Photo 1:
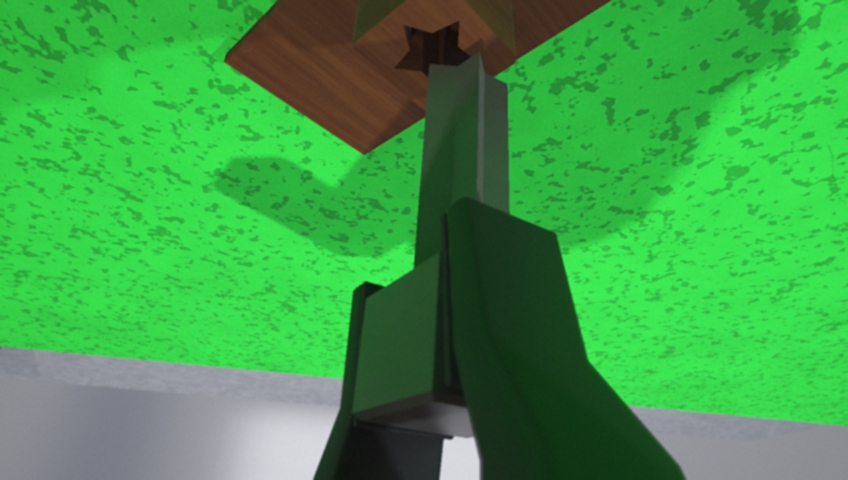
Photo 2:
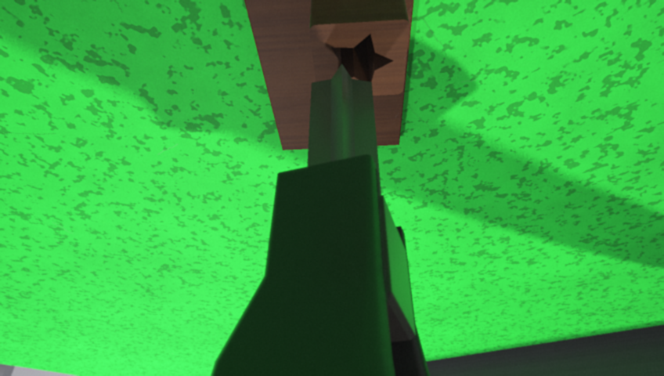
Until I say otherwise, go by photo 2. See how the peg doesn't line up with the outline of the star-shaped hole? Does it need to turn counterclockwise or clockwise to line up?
clockwise
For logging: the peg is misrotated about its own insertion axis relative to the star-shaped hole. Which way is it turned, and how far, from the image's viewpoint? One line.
counterclockwise 15 degrees
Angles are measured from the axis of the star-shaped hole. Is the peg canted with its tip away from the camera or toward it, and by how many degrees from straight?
Tip away from the camera, 3°
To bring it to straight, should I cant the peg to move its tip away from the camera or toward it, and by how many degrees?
Tip toward the camera, 3°
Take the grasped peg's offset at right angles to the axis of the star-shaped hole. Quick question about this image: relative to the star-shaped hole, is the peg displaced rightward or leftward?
It's displaced leftward.
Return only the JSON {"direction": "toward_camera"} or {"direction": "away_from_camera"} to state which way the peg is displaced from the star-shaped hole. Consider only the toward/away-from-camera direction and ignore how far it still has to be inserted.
{"direction": "away_from_camera"}
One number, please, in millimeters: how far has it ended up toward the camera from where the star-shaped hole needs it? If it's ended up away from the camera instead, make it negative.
-3 mm
